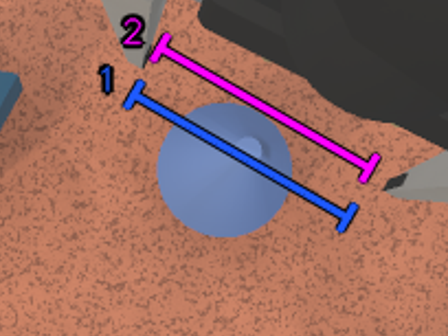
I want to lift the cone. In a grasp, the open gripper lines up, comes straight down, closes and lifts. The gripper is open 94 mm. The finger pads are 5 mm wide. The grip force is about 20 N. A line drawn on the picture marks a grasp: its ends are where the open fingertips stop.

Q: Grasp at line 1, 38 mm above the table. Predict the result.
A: It's held firmly, and lifts cleanly.
